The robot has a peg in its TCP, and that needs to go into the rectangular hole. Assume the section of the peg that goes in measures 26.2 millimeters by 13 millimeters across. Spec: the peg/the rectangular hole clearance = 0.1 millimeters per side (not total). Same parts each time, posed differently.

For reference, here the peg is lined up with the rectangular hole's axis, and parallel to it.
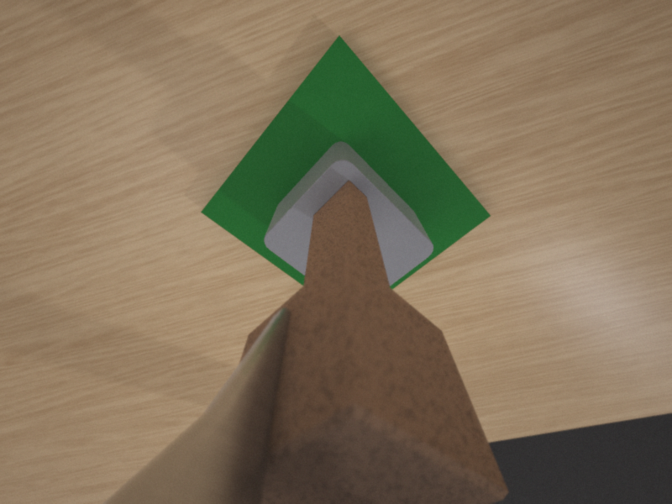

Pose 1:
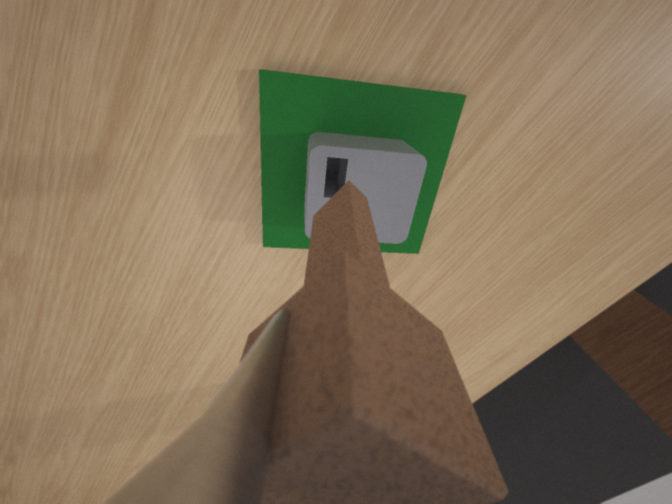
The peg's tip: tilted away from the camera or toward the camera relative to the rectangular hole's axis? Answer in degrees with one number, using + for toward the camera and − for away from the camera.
-2
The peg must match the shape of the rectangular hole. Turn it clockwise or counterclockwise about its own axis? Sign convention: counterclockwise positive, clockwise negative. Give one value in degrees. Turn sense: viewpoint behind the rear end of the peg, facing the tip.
38
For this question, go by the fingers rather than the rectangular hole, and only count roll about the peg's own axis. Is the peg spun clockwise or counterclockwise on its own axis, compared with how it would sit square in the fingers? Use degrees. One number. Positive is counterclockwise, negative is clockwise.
0
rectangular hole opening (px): (335, 178)
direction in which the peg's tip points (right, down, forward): [-0.01, -0.52, 0.85]

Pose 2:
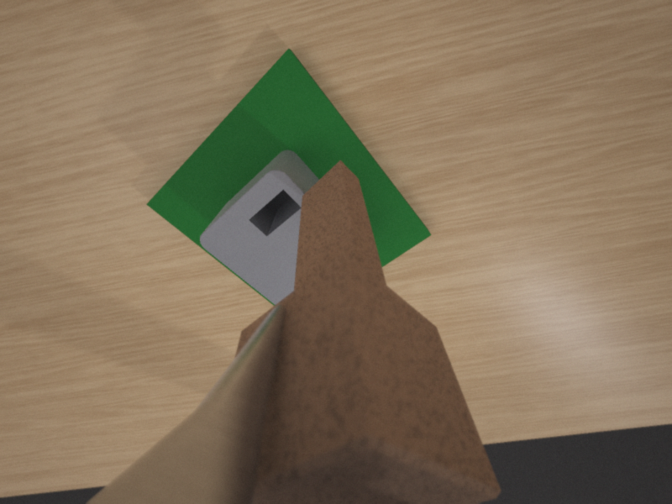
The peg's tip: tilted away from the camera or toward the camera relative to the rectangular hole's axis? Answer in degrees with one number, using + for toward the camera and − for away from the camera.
5
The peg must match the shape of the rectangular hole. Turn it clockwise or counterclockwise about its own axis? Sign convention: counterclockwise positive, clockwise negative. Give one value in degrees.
-3
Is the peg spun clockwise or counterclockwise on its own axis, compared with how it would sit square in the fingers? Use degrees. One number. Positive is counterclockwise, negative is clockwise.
-3
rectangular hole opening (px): (274, 213)
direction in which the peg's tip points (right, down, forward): [-0.05, -0.61, 0.79]

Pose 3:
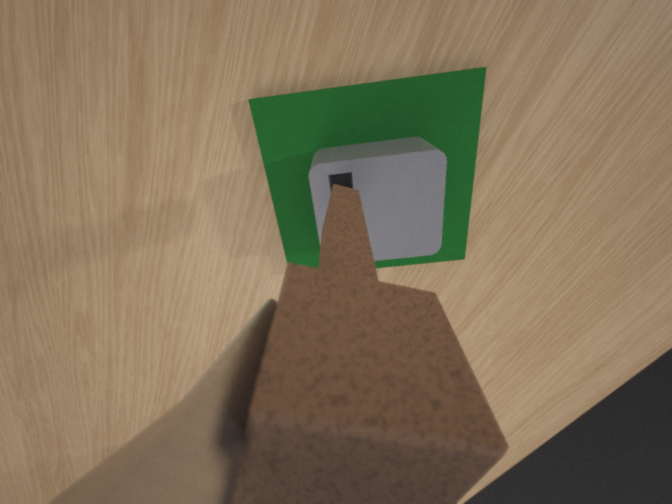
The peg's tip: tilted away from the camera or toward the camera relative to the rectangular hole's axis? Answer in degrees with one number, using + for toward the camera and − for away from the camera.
0
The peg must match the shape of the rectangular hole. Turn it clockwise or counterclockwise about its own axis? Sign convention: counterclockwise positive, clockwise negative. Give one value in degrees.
21
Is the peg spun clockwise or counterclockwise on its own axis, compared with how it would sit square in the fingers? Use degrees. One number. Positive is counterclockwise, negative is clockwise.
30
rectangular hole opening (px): (342, 196)
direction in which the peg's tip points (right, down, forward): [0.00, -0.50, 0.87]

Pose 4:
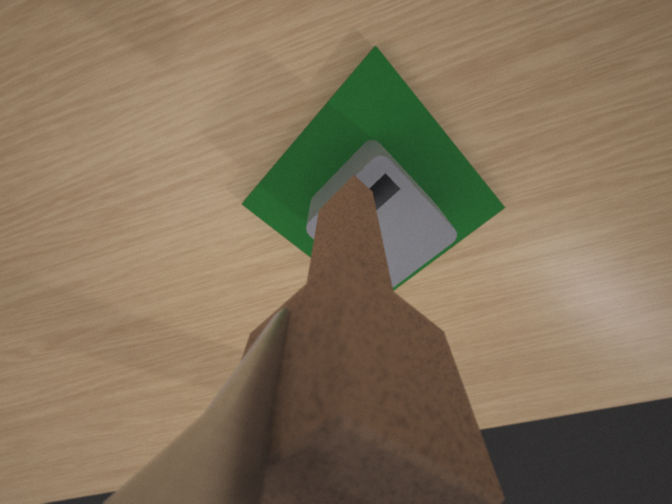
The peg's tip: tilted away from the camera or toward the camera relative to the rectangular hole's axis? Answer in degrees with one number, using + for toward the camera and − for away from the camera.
1
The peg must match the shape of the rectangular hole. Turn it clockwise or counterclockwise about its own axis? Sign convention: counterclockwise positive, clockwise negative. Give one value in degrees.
-1
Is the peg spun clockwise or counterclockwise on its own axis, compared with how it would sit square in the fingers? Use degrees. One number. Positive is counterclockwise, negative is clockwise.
1
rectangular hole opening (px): (375, 197)
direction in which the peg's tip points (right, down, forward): [0.02, -0.55, 0.84]

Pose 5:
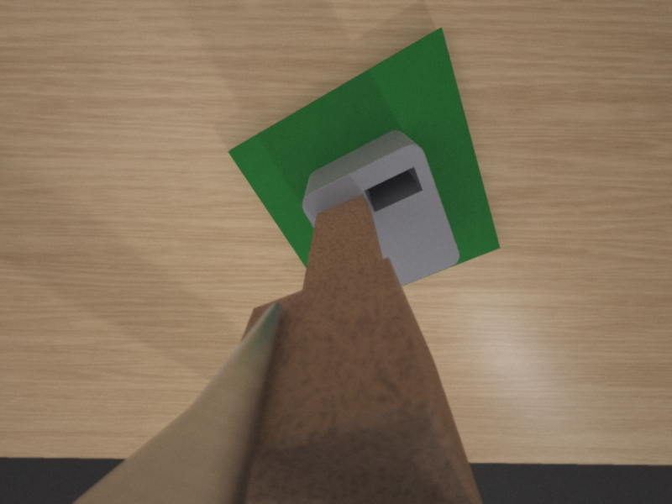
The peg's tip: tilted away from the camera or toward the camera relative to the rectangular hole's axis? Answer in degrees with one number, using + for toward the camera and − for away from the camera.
-2
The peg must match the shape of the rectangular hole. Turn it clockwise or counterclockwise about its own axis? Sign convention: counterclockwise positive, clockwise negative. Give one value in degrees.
2
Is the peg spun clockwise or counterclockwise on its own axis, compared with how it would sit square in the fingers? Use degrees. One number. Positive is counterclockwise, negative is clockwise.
-21
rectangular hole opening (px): (393, 190)
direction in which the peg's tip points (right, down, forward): [0.02, -0.48, 0.87]

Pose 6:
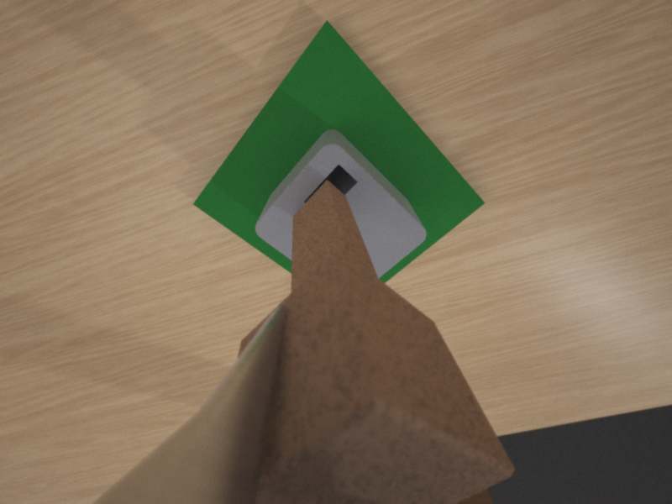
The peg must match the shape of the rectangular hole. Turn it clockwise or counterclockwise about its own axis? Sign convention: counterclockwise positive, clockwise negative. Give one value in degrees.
1
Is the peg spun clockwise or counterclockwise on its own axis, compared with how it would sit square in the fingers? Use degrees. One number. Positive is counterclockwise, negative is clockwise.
0
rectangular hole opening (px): (330, 192)
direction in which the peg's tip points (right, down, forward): [-0.11, -0.51, 0.85]

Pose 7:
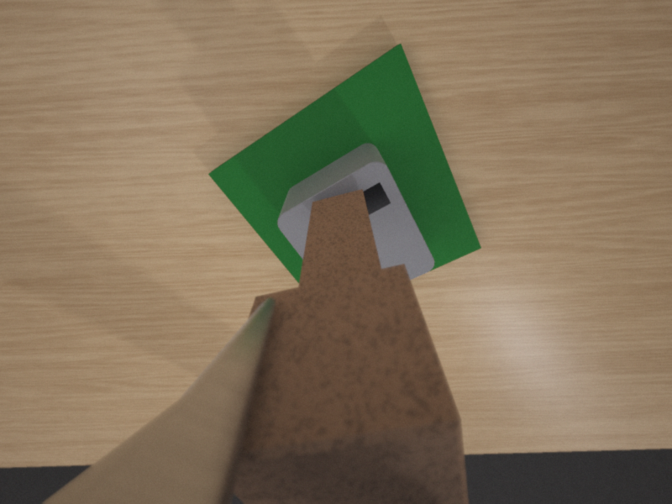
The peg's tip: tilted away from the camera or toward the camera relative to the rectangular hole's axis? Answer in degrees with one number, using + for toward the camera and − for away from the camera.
0
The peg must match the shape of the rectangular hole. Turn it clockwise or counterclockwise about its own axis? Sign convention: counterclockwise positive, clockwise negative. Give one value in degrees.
16
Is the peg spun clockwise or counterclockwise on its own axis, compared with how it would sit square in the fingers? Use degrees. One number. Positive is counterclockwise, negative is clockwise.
-31
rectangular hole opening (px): (362, 205)
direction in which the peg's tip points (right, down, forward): [-0.01, -0.52, 0.85]
